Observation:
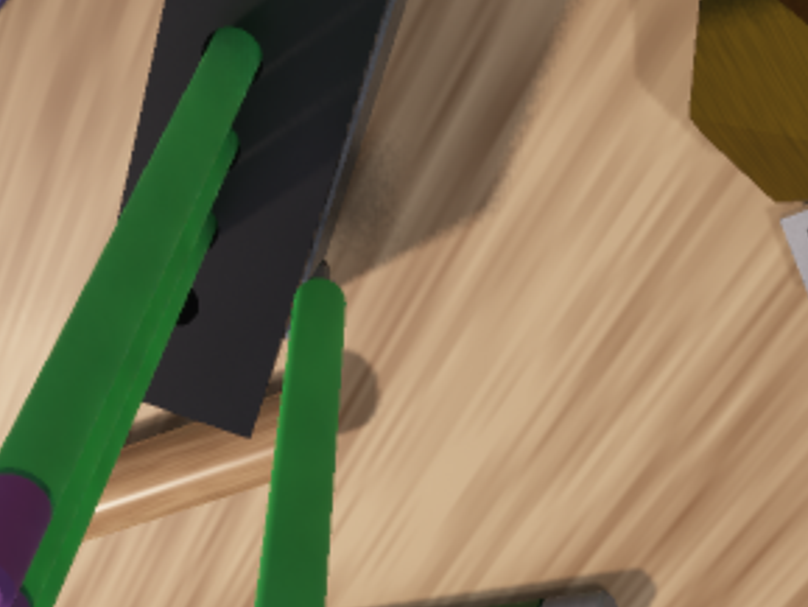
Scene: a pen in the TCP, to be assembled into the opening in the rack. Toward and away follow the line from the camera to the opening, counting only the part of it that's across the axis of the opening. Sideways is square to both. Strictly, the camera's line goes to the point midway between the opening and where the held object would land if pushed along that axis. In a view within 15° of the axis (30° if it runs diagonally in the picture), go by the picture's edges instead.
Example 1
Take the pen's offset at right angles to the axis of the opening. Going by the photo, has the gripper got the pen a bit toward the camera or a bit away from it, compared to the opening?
A bit toward the camera, 23 mm.
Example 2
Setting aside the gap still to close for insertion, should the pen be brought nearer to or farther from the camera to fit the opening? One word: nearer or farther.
farther
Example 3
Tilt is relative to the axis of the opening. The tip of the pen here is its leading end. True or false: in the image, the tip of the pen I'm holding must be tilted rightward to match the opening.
True
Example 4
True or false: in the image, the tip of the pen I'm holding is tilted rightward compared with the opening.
False
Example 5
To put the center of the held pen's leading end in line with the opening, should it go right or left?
left
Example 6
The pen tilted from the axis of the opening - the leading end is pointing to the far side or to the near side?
far side
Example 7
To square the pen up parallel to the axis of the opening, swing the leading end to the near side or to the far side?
near side
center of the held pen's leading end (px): (324, 262)
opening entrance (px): (171, 301)
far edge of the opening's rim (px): (163, 323)
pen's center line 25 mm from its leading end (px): (317, 333)
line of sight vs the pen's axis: 22°
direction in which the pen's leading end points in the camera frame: [0.00, -0.61, 0.79]
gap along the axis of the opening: 10 mm
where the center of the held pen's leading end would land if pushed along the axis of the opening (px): (335, 227)
